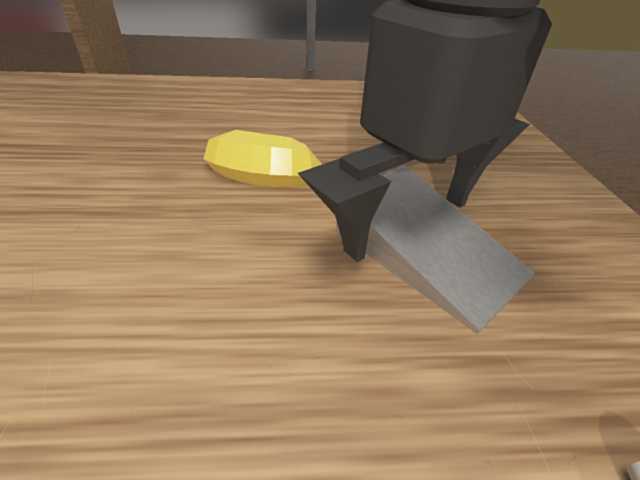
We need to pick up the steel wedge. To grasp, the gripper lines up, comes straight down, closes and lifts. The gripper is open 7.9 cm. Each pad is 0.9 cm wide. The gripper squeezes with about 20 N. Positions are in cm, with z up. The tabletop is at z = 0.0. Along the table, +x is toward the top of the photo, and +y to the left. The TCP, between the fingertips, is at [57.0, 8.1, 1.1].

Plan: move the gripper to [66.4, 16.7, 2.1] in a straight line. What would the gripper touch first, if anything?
The banana
